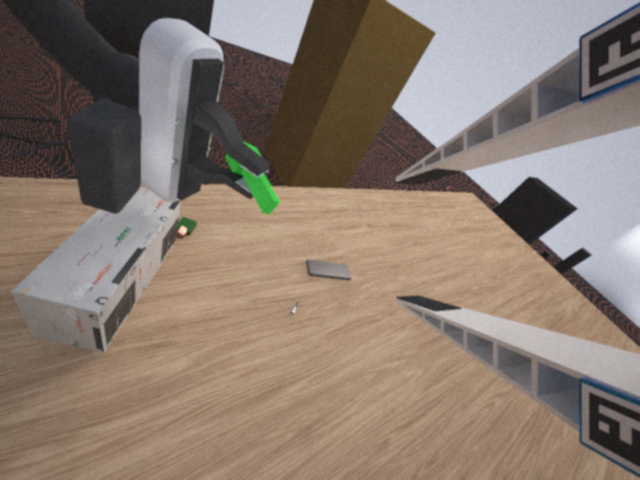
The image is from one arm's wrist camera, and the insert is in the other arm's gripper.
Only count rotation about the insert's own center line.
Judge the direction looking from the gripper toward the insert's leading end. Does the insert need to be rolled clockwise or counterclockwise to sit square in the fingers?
Clockwise
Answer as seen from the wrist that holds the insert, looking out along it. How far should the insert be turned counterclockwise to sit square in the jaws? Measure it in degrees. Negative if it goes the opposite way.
-20.8
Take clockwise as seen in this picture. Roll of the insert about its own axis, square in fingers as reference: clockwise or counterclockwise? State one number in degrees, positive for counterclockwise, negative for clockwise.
-20.8
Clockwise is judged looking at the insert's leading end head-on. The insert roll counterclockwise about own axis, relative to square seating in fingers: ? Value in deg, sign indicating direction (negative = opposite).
-20.8
